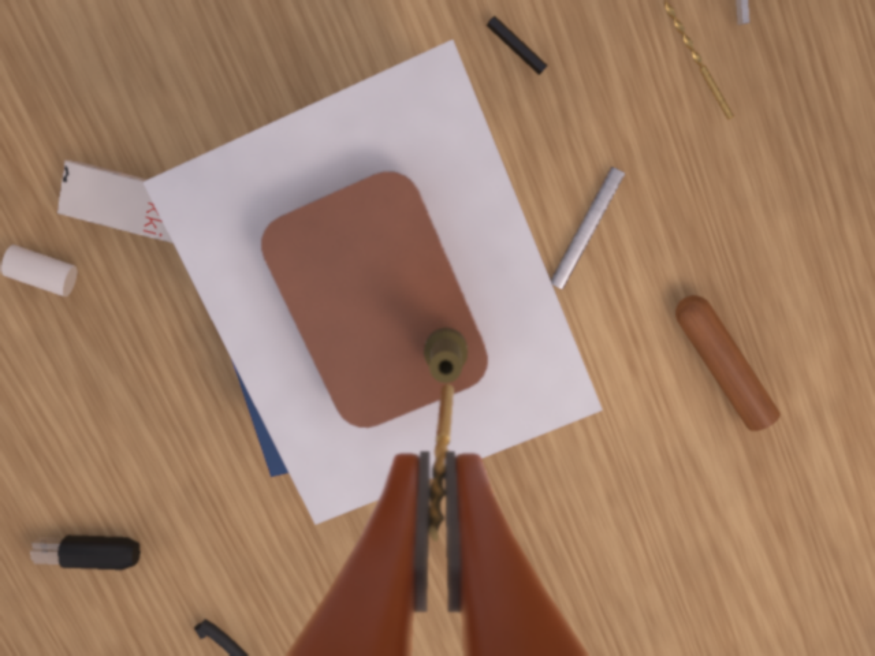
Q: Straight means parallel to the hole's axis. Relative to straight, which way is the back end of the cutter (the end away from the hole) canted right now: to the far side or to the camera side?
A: Far side
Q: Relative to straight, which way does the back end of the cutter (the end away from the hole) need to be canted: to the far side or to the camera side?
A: Camera side
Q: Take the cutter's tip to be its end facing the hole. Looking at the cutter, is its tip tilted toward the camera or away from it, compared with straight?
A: toward
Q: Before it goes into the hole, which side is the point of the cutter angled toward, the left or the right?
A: It's angled toward the right.
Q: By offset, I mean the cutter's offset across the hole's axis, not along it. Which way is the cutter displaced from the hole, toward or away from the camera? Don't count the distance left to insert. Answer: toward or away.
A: away
